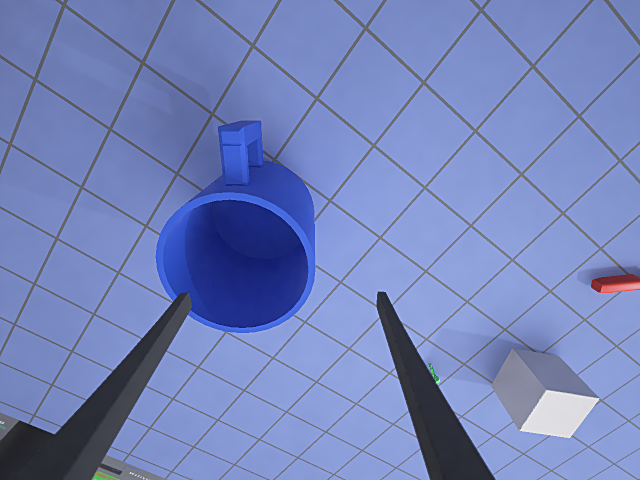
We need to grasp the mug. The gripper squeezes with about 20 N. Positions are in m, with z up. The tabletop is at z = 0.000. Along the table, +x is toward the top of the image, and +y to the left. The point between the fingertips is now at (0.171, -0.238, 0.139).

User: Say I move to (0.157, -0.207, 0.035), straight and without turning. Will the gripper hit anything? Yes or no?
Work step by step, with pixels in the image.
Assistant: Path of the gripper's tip: (284, 298) to (251, 229)
Height above the table: 0.139 m to 0.035 m
After 0.079 m, a finger hits the mug at (314, 251).
Answer: Yes

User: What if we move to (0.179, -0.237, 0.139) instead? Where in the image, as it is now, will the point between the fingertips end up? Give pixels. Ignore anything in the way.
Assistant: (281, 278)

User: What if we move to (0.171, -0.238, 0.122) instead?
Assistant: (287, 275)

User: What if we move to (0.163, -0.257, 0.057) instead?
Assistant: (329, 232)

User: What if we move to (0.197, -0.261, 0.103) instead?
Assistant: (343, 197)

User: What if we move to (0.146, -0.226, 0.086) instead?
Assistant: (272, 282)

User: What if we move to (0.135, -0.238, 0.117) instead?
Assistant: (291, 337)

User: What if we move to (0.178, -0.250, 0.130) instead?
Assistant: (318, 267)

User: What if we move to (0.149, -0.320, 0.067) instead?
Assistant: (436, 259)
